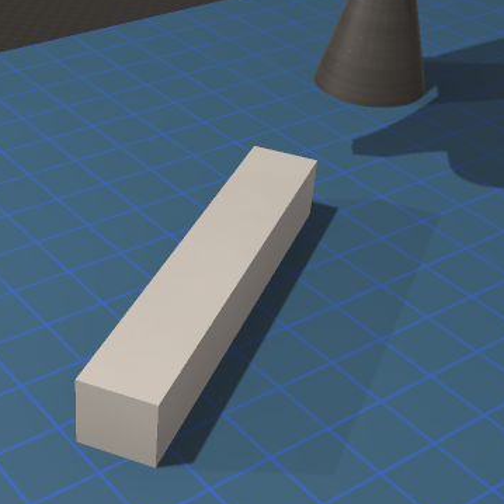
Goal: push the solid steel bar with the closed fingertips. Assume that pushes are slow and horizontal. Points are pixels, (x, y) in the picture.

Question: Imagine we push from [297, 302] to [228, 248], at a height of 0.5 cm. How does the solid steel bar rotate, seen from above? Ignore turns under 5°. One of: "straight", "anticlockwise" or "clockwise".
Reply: anticlockwise
